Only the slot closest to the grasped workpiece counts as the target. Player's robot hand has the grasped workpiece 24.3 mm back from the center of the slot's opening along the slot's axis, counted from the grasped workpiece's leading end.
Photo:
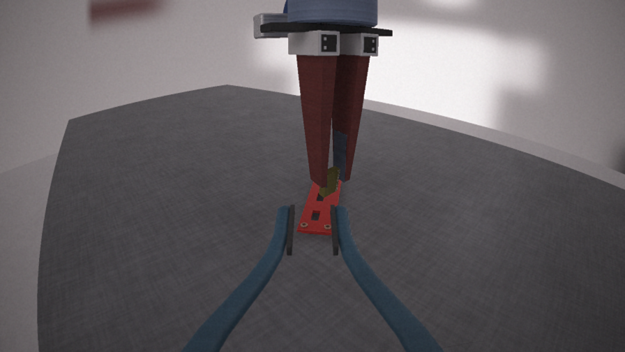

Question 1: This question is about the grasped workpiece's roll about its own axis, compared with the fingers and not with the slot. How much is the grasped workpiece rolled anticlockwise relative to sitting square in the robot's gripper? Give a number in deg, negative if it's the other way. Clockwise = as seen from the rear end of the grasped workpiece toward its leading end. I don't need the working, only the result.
13
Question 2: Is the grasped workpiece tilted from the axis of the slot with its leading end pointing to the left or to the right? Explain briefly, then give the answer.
Leading end at (328, 192)
20 mm back along its center line: (330, 174)
If it were straight, that would be at (328, 171)
The difference has a component of 1.6 px to the right
At about 1.16 px/mm, that's 1.6 / 1.16 = 1.4 mm
Its rear end leans asin(1.4 / 20) = 4° that way, so its leading end points to the left
Final answer: Left
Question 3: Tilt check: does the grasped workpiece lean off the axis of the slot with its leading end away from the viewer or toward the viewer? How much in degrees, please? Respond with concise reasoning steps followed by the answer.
If it were straight, the grasped workpiece would be seen about 62° from end-on
It's seen about 51° from end-on
Its rear end leans 62 - 51 = 11° toward the viewer, so its leading end points away from the viewer
Final answer: 11 degrees away
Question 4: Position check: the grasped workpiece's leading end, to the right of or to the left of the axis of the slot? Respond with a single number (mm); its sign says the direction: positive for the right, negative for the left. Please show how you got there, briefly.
Leading end at (328, 192), slot at (315, 215)
Gap along the axis ≈ 24.3 mm
Pushed straight in, it lands at (327, 215)
Its miss has a component of 12.0 px to the right
Scale that way ≈ 1.07 px/mm
Offset = 12.0 / 1.07 = 11.2 mm
Final answer: 11.2
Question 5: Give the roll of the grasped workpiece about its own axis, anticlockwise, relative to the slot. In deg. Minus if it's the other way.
-39
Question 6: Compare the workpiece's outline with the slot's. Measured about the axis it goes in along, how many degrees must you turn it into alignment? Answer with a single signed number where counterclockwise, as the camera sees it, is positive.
+39 degrees
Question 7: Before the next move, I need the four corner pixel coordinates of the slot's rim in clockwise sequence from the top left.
(313, 210), (320, 210), (318, 220), (310, 220)
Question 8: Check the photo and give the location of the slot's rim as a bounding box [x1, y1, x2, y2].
[310, 210, 320, 220]
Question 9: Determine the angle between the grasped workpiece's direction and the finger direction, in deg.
11
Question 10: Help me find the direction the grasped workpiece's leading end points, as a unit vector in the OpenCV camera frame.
[-0.06, 0.81, 0.59]
